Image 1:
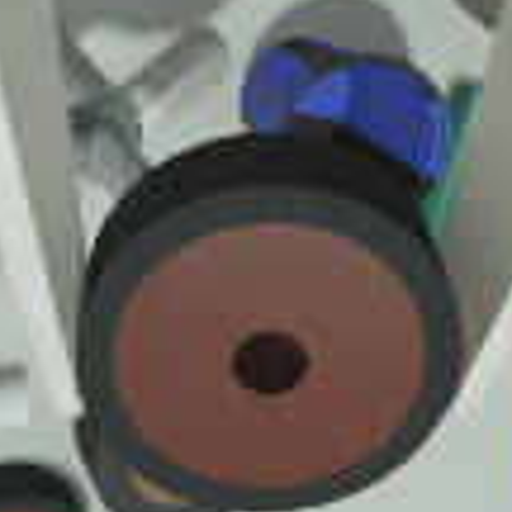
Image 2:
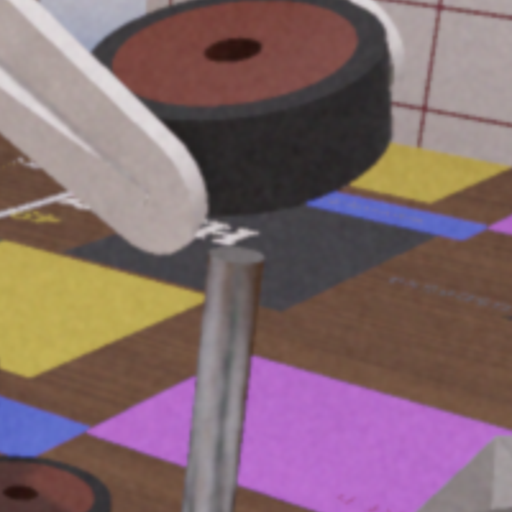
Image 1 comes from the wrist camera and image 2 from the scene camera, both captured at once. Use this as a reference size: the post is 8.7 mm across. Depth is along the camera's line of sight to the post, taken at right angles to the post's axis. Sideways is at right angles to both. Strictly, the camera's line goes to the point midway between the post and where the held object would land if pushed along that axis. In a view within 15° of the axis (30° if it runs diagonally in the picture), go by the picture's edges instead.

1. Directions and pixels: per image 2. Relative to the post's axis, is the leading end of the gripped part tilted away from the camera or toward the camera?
Away
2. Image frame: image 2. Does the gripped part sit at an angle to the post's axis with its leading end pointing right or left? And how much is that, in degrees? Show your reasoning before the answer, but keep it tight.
Leading end at (243,145)
10 mm back along its center line: (237,87)
If it were straight, that would be at (250,82)
The difference has a component of 12.7 px left
At about 6.53 px/mm, that's 12.7 / 6.53 = 1.9 mm
Its back end leans asin(1.9 / 10) = 11° that way, so its leading end points right
=> Right, 11°
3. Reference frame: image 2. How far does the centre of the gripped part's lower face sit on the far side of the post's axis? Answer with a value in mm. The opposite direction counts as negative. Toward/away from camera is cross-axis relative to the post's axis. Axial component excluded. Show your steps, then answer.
Image 2: leading end at (243,145), post at (236,254)
Image 1: leading end at (263,294), post at (196,268)
Let g be the gap along the axis, d the offset away from image 2's camera, and s the offset to the right in image 2
s ≈ -0.8 mm
In image 2 it looks 17.3 mm out along the axis: 0.96 g + 0.28 d = 17.3
In image 1 it looks 5.0 mm across the axis (right is positive): 0.99 d + 0.11 s = 5.0
Solving: g = 16.5 mm, d = 5.1 mm
=> 5.1
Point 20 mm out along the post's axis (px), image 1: (247,338)
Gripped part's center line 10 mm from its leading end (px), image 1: (267,335)
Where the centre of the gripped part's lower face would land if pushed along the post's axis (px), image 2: (232,245)
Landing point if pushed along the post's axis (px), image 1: (219,240)
